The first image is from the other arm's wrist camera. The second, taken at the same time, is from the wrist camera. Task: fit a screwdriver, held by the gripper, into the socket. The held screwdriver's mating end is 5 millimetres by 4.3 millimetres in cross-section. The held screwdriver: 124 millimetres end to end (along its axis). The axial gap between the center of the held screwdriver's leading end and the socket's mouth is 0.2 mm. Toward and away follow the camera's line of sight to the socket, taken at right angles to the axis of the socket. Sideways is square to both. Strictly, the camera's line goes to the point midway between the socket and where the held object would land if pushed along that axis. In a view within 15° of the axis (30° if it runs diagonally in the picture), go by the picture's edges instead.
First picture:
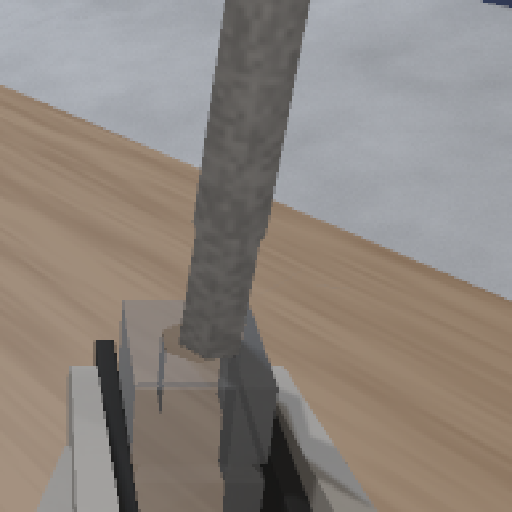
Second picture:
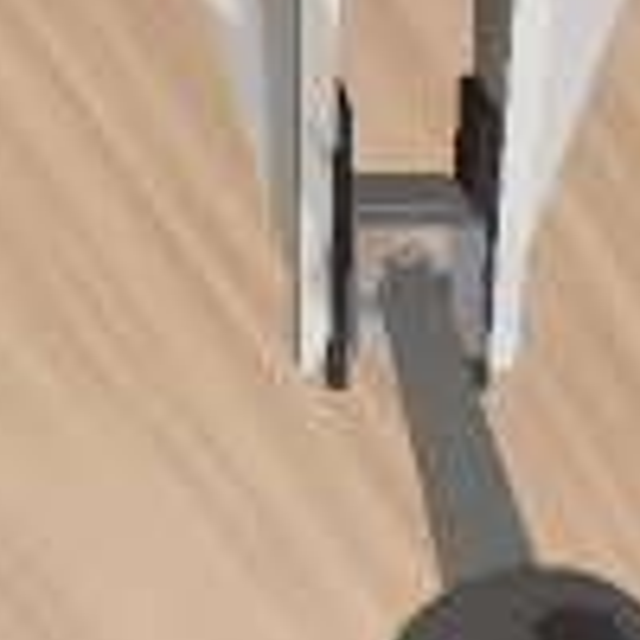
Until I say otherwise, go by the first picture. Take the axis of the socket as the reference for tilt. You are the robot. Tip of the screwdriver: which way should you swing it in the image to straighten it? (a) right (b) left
a

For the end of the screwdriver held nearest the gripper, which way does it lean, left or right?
right

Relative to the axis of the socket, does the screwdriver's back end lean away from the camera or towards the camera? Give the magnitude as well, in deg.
0°

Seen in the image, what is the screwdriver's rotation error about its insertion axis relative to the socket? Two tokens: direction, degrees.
clockwise 15

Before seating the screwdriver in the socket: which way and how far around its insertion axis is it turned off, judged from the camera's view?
clockwise 15°

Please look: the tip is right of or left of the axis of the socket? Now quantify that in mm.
right, 1.1 mm

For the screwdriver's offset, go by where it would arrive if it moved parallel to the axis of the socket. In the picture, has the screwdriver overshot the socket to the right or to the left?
It has overshot to the right.

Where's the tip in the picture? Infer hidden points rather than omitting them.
[209, 342]

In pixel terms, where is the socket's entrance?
[195, 341]

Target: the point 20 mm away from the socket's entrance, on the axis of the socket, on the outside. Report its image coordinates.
[219, 90]

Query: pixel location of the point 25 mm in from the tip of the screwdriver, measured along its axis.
[264, 16]

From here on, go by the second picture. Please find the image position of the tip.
[408, 289]

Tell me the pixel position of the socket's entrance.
[420, 294]

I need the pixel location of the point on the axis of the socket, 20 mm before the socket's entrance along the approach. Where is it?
[454, 363]

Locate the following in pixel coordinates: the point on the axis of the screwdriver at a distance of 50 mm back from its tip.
[464, 485]

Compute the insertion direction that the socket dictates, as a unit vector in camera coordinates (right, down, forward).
[-0.04, -0.27, 0.96]

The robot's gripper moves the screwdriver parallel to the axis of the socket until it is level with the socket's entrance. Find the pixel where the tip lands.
[408, 288]

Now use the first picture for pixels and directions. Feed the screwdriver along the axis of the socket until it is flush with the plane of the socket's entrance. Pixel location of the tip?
[209, 344]

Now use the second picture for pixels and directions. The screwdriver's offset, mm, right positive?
-0.7 mm

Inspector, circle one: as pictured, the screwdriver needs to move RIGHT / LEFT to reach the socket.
Right
